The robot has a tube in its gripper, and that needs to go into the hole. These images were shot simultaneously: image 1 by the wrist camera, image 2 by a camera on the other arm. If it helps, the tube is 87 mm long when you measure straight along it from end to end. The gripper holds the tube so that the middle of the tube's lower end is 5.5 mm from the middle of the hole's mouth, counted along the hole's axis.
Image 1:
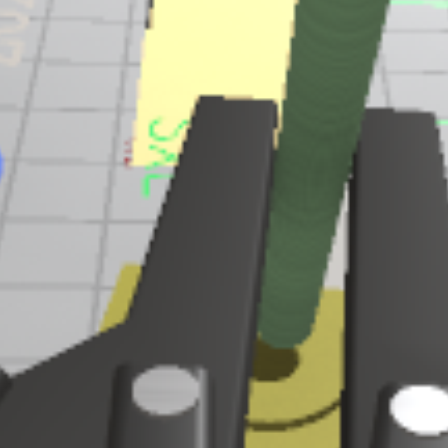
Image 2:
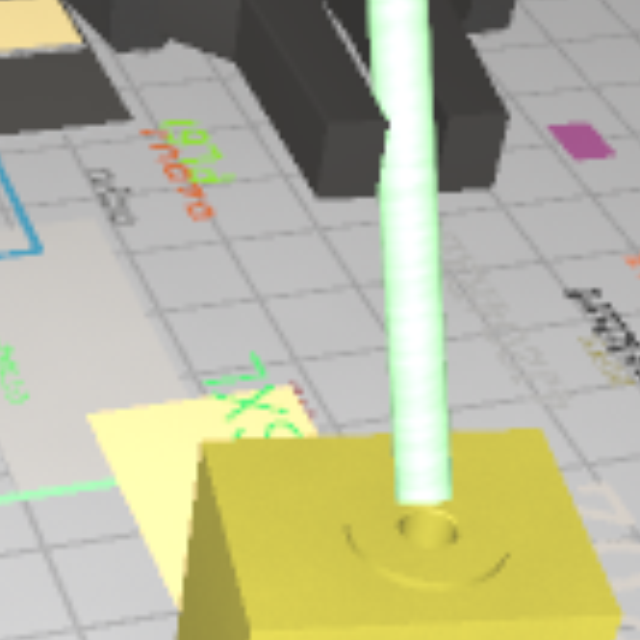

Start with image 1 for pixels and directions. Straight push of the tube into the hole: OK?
No. Swing the tube's top 2.0 deg left and 30.7 deg away from the camera, pivoting on its leading end. Shift the tube 2 mm left and 1 mm toward the camera. Then guide it straight in.

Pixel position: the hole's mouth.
(266, 358)

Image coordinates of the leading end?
(284, 319)

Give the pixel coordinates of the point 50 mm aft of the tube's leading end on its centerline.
(318, 130)

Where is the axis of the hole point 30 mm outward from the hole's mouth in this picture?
(279, 145)

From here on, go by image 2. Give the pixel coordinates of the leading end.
(424, 497)

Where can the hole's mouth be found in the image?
(428, 527)

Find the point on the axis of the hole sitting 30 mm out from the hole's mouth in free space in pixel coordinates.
(473, 331)

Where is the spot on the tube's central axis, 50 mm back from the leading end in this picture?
(401, 79)

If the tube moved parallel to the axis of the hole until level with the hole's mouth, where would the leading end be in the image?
(416, 531)

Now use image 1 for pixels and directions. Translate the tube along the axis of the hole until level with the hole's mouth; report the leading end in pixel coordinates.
(281, 356)

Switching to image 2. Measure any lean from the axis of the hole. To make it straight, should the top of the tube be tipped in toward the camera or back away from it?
It should be tipped 27.0 degrees in toward the camera.

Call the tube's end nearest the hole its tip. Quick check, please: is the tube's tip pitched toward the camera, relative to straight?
Yes
